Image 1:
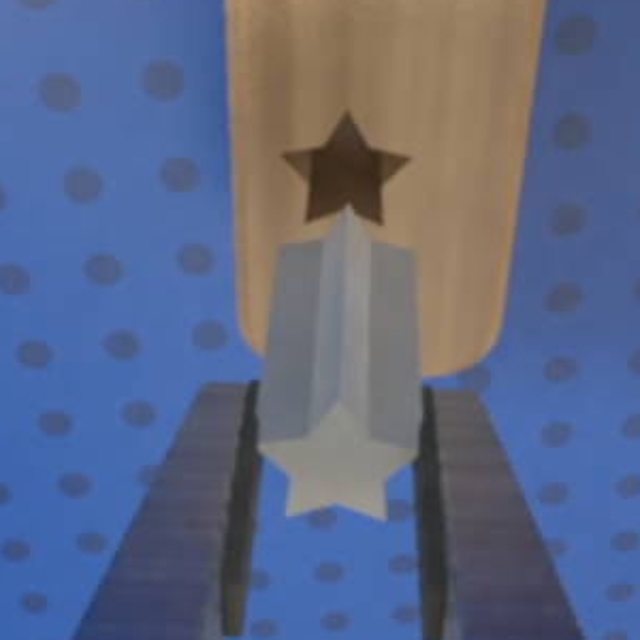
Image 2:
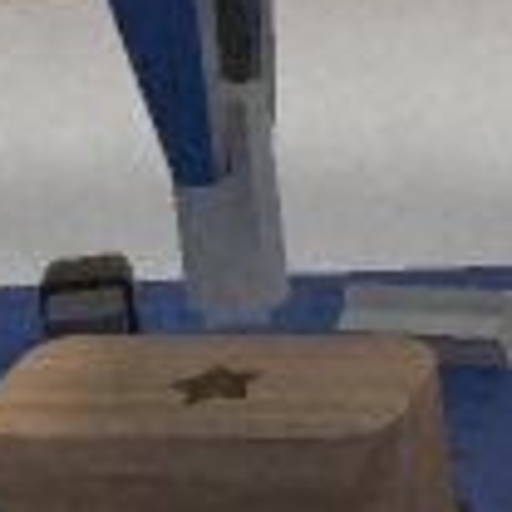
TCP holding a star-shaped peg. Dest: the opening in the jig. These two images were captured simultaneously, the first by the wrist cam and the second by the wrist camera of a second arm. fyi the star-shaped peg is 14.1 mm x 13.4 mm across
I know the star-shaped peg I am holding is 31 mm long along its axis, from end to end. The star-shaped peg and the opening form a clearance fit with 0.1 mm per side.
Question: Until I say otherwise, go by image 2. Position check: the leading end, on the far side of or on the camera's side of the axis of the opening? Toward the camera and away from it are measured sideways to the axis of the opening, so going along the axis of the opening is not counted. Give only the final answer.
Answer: camera's side

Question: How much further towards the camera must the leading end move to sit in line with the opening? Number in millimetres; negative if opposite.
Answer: -1.5

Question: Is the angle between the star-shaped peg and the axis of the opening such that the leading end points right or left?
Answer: left

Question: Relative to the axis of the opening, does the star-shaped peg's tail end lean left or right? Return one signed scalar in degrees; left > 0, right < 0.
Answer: -2

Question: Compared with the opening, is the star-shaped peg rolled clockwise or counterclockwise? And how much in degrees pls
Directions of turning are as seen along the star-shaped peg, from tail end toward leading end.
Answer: 0°
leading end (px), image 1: [346, 266]
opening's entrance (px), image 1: [345, 175]
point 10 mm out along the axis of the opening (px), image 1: [343, 219]
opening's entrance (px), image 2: [216, 384]
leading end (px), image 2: [238, 309]
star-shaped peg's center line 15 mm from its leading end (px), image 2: [226, 206]
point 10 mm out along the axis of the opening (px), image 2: [205, 318]
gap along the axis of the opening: 11.1 mm
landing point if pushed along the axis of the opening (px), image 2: [250, 383]
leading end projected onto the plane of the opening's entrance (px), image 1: [347, 215]
